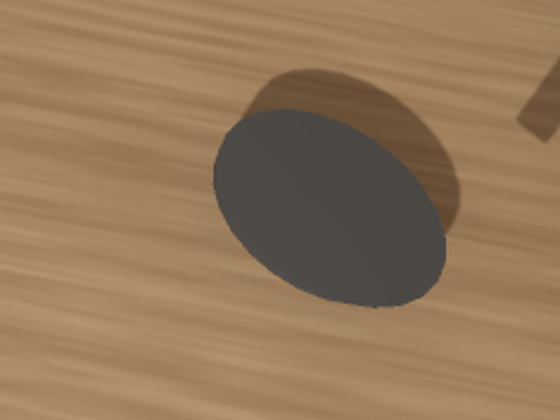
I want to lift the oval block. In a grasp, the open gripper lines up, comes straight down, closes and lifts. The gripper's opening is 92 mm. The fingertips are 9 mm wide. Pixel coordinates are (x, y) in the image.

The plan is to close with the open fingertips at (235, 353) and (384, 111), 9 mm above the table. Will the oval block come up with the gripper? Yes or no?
Yes
